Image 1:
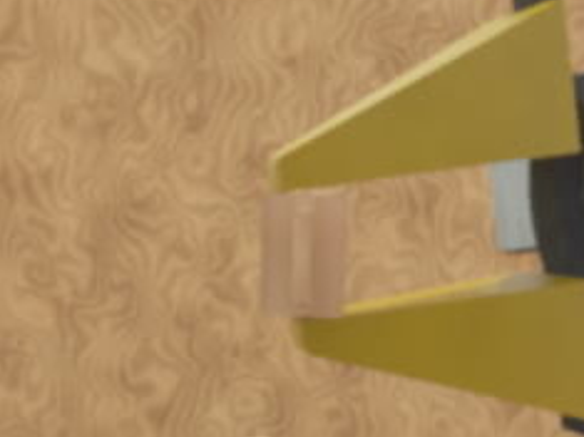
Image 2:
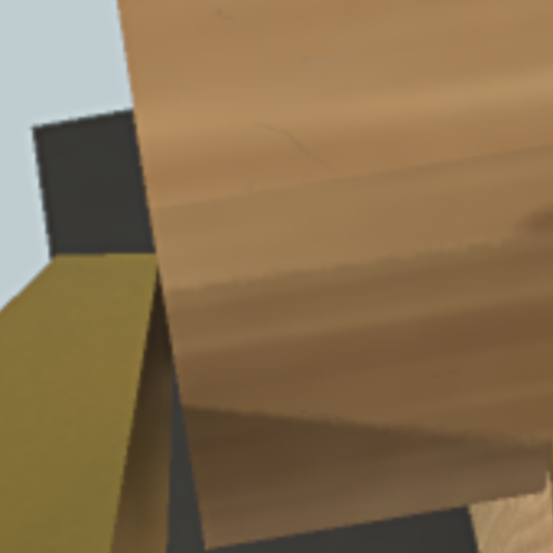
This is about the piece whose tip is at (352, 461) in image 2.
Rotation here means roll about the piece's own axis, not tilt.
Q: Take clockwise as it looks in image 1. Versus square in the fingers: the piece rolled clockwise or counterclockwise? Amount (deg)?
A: 10 degrees clockwise
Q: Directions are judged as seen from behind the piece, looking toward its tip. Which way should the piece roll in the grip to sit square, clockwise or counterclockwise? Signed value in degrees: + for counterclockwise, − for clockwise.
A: -10
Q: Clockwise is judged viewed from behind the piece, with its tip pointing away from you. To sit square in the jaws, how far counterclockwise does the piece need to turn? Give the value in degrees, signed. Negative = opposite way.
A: -10
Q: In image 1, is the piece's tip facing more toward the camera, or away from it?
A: toward
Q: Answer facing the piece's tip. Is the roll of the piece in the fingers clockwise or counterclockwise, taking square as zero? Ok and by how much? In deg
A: 10 degrees clockwise
